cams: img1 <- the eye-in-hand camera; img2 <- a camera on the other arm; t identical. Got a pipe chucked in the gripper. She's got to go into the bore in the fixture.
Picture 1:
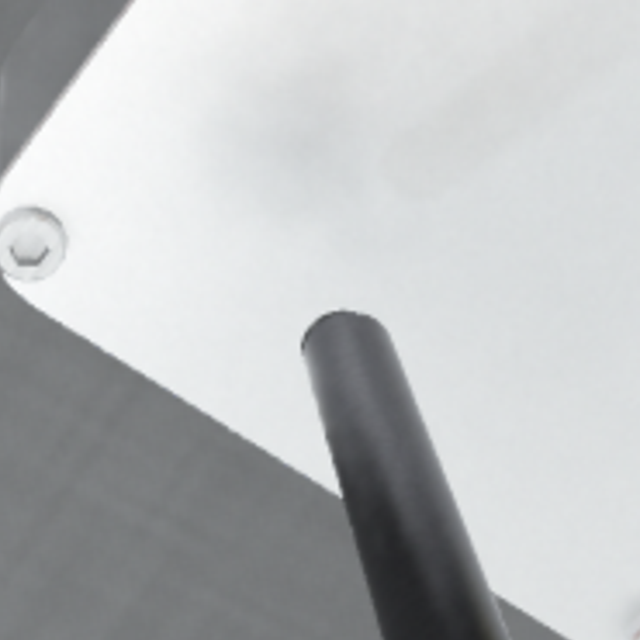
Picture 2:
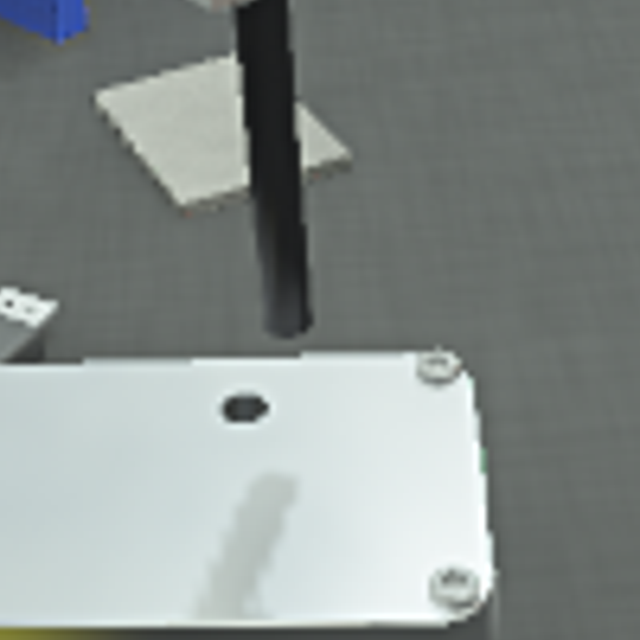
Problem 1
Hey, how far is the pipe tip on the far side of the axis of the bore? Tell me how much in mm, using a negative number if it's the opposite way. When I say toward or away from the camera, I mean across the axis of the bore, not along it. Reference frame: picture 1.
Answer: -10.5
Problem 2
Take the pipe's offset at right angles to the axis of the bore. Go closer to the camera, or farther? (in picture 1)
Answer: Farther.
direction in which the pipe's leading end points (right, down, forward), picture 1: [-0.02, -0.31, 0.95]
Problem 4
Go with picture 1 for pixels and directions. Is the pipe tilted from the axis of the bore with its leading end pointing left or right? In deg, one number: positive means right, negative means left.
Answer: 0.0
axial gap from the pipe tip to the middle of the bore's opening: 20.7 mm
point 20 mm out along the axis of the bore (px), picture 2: (233, 302)
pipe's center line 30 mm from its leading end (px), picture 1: (423, 574)
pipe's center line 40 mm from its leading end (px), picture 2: (267, 78)
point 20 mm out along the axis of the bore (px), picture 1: (378, 460)
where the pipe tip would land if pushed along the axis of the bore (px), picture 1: (312, 246)
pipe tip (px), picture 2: (287, 323)
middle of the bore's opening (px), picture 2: (244, 408)
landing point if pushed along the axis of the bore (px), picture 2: (297, 434)
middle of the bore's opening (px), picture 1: (341, 346)
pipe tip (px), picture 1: (348, 352)
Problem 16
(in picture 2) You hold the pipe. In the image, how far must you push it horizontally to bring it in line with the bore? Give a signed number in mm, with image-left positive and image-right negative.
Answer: +7.6 mm
